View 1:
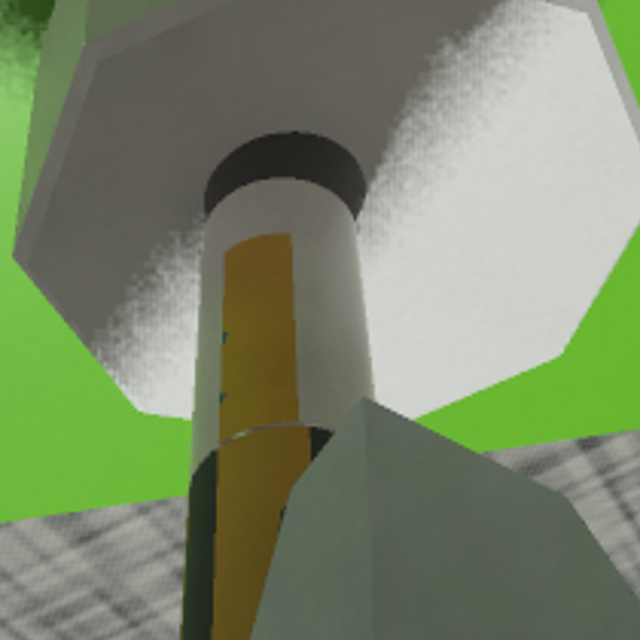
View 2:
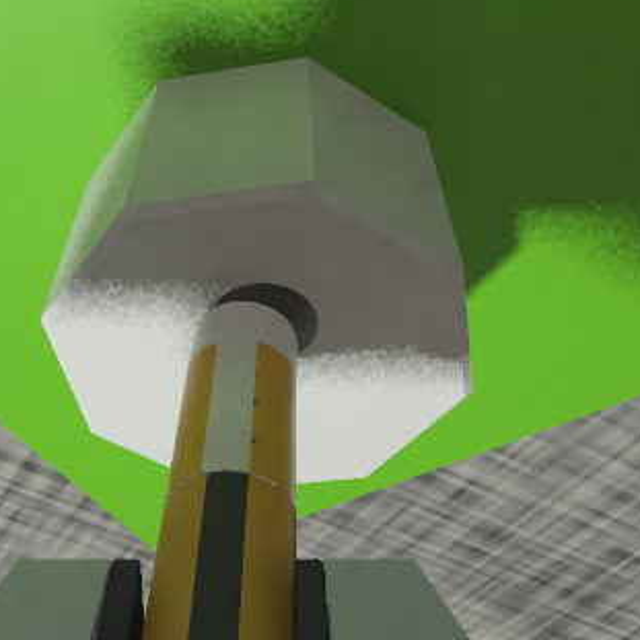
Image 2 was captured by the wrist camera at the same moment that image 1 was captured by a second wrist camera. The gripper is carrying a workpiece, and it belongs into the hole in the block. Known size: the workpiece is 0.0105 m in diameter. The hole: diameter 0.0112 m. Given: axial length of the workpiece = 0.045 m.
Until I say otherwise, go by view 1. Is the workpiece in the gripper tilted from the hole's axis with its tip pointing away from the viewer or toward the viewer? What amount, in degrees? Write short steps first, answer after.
Tip at [280, 236]
20 mm back along its center line: [287, 484]
If it were straight, that would be at [316, 488]
The difference has a component of 8.9 px toward the viewer
At about 12.26 px/mm, that's 8.9 / 12.26 = 0.7 mm
Its rear end leans asin(0.7 / 20) = 2° that way, so its tip points away from the viewer
Answer: 2 degrees away
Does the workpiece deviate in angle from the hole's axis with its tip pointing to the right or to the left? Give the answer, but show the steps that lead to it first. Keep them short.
Tip at [280, 236]
20 mm back along its center line: [287, 484]
If it were straight, that would be at [316, 488]
The difference has a component of 28.3 px to the left
At about 18.71 px/mm, that's 28.3 / 18.71 = 1.5 mm
Its rear end leans asin(1.5 / 20) = 4° that way, so its tip points to the right
Answer: right
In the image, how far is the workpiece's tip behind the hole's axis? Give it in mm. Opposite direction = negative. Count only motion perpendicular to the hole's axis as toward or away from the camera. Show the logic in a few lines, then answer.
View 1: tip at [280, 236], hole at [285, 197]
View 2: tip at [244, 340], hole at [263, 324]
Let g be the gap along the axis, d the offset away from view 1's camera, and s the offset to the right in view 1
s ≈ -0.8 mm
In view 1 it looks 2.5 mm out along the axis: 0.65 g + 0.76 d + 0.01 s = 2.5
In view 2 it looks -1.8 mm across the axis (right is positive): -0.79 d + 0.62 s = -1.8
Solving: g = 1.9 mm, d = 1.7 mm
Answer: 1.7
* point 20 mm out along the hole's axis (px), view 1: [322, 436]
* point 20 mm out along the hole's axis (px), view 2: [258, 499]
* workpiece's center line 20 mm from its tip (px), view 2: [230, 509]
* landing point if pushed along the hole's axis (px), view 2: [245, 327]
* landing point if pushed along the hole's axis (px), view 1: [277, 218]
